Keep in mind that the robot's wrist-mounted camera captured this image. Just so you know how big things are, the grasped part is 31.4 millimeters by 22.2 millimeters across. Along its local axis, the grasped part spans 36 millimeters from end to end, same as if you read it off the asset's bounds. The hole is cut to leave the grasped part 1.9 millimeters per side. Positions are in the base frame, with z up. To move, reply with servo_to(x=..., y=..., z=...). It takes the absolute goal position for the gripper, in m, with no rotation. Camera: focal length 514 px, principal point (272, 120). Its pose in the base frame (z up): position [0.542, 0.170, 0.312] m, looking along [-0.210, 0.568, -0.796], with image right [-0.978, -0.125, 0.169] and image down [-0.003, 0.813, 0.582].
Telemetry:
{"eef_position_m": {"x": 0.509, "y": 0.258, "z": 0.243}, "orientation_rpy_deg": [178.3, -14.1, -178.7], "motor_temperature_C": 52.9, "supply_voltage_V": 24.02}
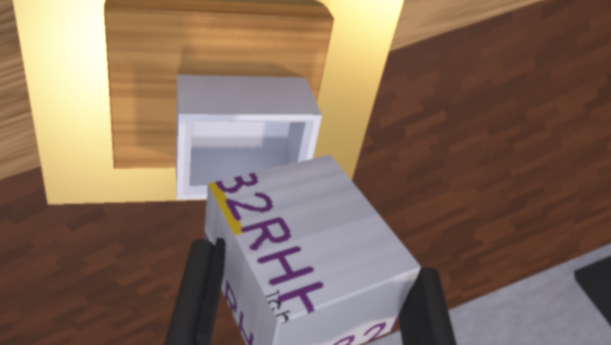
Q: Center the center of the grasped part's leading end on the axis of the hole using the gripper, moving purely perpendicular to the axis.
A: servo_to(x=0.507, y=0.274, z=0.243)
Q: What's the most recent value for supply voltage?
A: 24.02 V
